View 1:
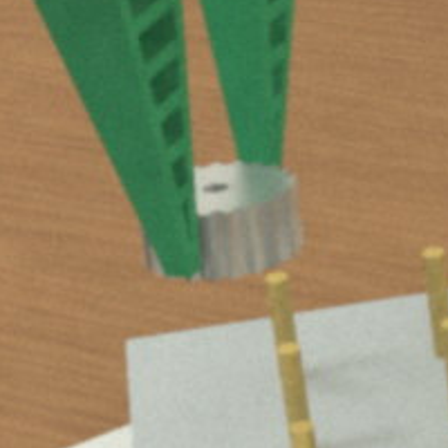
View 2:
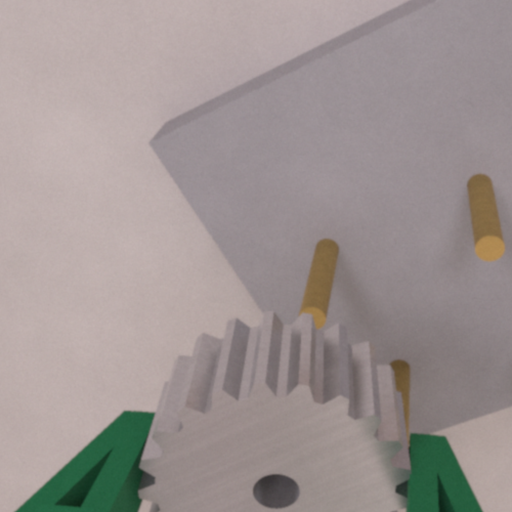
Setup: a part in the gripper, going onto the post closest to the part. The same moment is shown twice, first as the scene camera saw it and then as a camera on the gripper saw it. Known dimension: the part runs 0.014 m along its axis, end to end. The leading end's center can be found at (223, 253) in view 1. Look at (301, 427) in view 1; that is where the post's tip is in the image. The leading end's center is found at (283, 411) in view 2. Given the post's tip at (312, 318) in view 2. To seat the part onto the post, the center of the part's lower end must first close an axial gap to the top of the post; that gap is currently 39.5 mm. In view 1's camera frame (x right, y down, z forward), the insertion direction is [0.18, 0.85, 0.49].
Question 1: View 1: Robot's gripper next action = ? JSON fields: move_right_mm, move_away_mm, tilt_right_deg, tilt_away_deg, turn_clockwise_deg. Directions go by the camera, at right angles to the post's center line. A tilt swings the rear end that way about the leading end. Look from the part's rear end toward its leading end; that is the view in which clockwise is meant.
{"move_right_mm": 10.4, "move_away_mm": -6.9, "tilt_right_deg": -2, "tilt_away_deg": -6, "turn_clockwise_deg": 0}
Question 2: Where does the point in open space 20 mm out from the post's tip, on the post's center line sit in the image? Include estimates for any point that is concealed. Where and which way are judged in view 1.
(288, 343)
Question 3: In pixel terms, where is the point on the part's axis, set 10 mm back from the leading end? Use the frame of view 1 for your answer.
(218, 207)
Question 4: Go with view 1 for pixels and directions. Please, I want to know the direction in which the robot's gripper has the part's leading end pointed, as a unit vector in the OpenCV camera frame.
[0.15, 0.90, 0.40]
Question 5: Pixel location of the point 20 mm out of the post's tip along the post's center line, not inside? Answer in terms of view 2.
(297, 387)
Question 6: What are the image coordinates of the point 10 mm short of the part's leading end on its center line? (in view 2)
(278, 465)
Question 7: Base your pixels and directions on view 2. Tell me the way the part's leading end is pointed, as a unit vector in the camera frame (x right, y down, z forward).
[-0.04, -0.44, 0.90]
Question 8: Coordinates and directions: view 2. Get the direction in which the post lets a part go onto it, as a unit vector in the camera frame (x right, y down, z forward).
[0.07, -0.46, 0.89]
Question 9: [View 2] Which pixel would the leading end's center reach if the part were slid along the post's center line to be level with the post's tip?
(317, 263)
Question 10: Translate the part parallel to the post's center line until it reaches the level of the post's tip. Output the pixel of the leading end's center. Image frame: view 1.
(250, 419)
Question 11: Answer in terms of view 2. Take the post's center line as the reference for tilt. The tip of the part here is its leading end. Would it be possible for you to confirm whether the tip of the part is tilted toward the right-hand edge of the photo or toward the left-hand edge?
It is tilted toward the left-hand edge.
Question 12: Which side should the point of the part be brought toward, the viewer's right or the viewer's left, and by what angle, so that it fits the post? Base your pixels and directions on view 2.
The viewer's right, 6°
